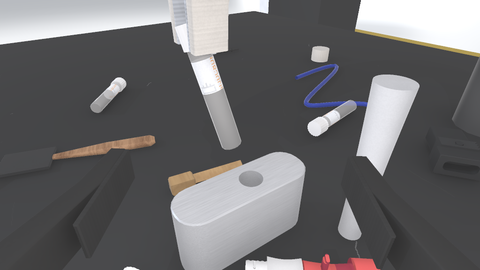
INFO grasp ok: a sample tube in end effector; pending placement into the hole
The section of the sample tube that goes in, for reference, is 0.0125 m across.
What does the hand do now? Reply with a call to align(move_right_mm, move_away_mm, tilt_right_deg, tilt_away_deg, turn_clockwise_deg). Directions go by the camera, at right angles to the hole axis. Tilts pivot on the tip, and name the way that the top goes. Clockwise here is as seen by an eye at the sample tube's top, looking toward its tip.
align(11.1, -22.3, 16, -7, 0)
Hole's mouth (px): (250, 178)
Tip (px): (232, 144)
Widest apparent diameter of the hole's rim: 25 px
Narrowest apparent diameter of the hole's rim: 16 px
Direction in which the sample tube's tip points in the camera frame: [0.29, 0.87, 0.41]
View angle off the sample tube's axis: 64.7°
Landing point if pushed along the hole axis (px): (232, 154)
